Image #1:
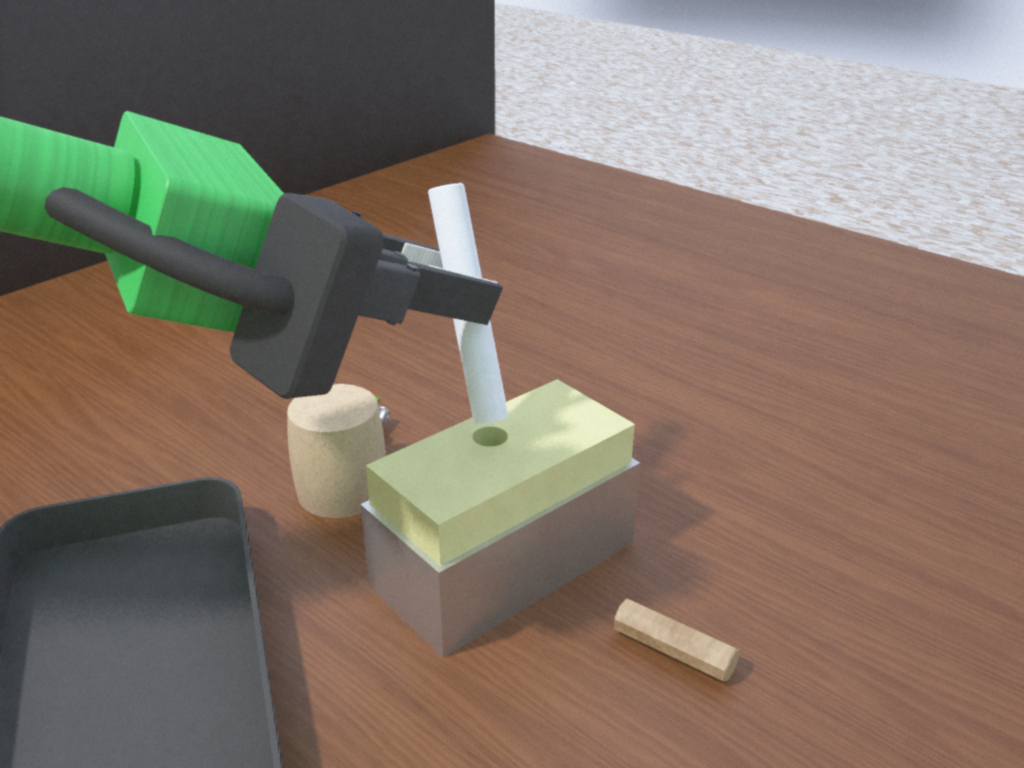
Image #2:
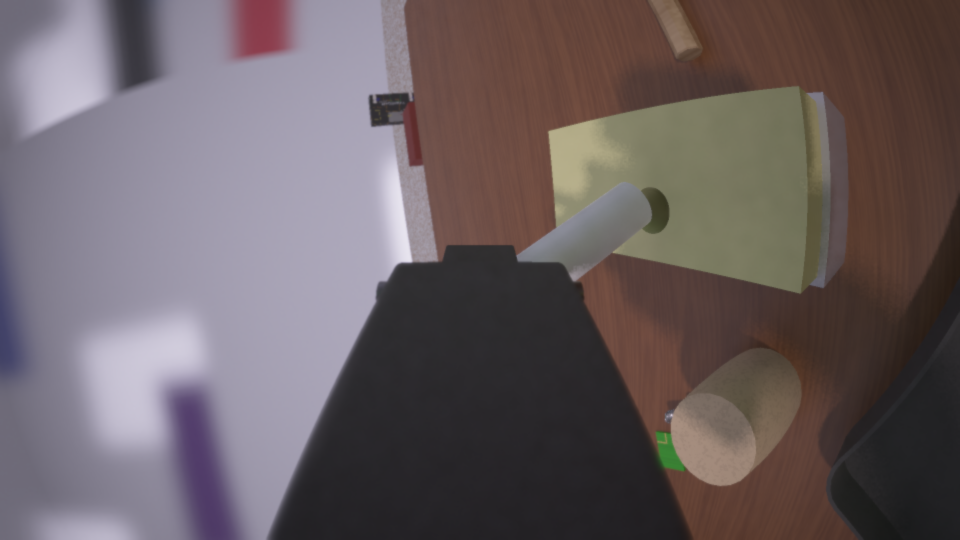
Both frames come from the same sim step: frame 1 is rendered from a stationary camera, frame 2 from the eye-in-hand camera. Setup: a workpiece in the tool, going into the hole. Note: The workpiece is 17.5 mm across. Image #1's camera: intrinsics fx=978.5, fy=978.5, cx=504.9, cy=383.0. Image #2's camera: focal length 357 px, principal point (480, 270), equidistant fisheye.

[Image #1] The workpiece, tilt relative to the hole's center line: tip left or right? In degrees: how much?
right, 10°
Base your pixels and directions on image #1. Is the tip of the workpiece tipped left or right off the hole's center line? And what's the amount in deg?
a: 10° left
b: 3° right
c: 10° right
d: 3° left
c
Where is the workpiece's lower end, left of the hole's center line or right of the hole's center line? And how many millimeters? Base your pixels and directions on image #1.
right, 0.6 mm
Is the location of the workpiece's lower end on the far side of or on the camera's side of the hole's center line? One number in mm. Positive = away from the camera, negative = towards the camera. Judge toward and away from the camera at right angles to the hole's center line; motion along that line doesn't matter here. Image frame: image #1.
-3.9
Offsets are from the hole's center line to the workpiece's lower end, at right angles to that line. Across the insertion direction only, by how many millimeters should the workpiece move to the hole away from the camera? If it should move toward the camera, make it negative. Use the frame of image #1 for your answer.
+3.9 mm
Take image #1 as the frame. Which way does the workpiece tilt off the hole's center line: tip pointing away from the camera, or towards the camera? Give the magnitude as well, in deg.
towards, 25°
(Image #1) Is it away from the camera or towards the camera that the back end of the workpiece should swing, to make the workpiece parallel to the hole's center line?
towards
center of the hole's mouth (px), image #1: (490, 436)
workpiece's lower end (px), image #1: (491, 419)
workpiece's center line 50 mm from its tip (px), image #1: (471, 320)
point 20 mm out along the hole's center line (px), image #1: (489, 402)
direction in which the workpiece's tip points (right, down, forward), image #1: [0.19, 0.98, 0.10]
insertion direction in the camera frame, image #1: [0.00, 0.86, 0.52]
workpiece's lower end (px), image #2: (633, 203)
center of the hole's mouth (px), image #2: (651, 210)
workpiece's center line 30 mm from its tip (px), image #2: (571, 250)
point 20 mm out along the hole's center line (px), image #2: (616, 214)
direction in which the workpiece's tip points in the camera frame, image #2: [0.82, -0.56, 0.13]
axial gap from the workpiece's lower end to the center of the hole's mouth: 12.7 mm
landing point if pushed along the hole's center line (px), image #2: (654, 201)
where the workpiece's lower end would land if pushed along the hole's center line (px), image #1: (491, 440)
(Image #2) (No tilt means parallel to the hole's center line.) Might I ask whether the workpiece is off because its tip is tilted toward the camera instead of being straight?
Yes
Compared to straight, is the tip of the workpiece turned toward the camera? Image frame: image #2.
Yes
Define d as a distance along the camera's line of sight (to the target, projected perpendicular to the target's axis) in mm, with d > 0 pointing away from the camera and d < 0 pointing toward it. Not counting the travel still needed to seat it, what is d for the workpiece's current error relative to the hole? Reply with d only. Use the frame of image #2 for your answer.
-2.4
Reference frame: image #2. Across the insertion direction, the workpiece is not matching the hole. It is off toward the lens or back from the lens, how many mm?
Toward the lens, 2.4 mm.
